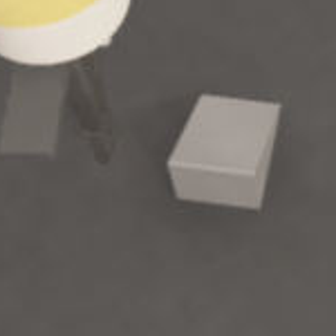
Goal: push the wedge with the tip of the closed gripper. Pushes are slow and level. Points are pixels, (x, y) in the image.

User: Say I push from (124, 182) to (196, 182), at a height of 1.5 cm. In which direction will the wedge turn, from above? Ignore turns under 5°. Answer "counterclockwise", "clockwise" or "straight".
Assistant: counterclockwise
